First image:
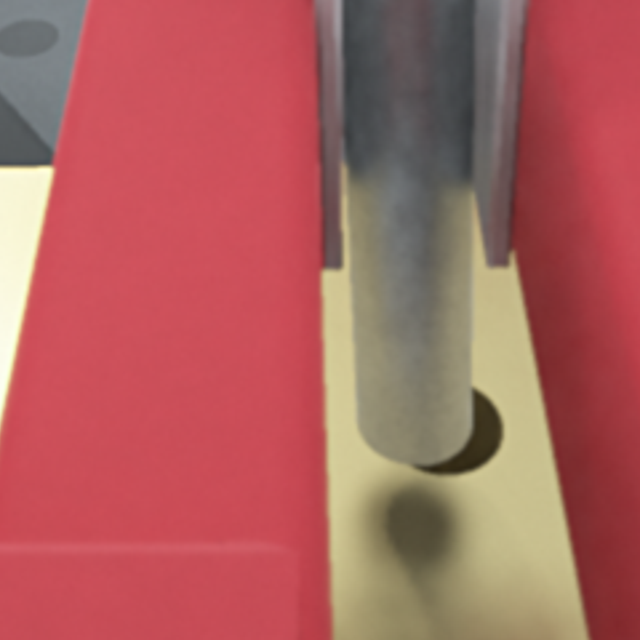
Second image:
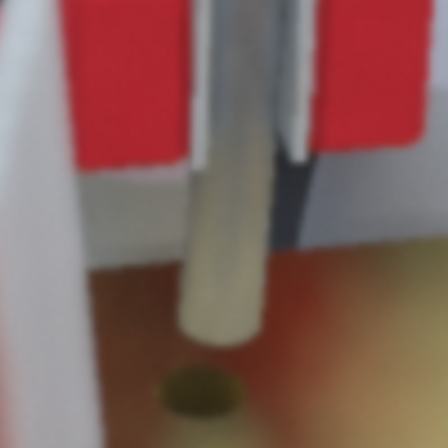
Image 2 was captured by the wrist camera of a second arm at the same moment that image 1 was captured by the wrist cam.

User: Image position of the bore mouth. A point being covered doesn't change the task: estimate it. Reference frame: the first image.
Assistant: (442, 425)
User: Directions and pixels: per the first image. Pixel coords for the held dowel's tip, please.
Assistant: (413, 419)
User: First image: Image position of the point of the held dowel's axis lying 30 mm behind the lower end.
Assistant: (407, 80)
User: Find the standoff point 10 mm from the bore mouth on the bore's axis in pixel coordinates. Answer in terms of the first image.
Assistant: (446, 332)
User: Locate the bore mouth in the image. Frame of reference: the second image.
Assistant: (201, 391)
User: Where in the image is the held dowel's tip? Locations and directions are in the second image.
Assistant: (219, 321)
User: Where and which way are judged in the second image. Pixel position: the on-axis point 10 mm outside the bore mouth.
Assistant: (203, 310)
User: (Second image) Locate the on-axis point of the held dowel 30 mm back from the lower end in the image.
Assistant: (238, 69)
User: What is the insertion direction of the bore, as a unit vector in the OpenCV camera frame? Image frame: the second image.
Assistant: [-0.04, 0.88, 0.48]
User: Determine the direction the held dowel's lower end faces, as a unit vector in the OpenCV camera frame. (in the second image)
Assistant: [-0.08, 0.87, 0.49]
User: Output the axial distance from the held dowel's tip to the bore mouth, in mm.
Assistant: 5.7 mm
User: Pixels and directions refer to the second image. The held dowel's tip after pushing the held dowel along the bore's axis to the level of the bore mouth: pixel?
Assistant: (218, 366)
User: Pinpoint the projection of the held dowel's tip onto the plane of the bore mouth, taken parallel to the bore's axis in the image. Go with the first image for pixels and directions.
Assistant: (412, 471)
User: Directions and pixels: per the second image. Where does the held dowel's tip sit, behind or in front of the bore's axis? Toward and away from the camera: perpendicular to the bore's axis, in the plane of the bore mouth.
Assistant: behind
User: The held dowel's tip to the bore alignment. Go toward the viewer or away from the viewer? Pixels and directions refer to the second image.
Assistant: toward
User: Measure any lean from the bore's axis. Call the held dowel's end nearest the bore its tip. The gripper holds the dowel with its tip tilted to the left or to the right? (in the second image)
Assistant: The tip is tilted to the left.
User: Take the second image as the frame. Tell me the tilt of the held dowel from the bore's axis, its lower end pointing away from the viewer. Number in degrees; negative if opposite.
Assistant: 1
